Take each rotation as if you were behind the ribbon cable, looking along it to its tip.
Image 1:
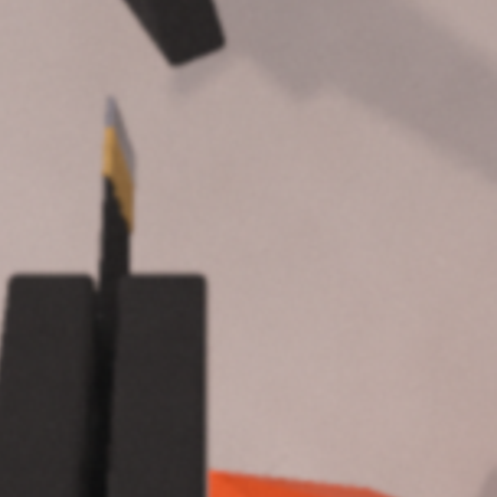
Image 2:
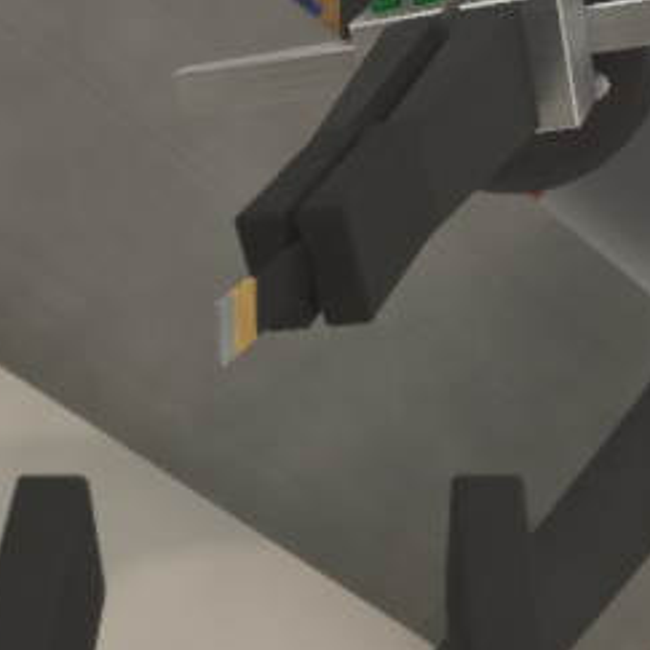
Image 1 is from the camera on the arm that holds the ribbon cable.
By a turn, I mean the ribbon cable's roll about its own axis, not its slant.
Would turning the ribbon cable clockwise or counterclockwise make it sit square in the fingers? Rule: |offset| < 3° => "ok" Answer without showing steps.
Clockwise

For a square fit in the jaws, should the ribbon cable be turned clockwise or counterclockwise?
Clockwise

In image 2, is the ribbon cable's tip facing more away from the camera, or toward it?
Toward
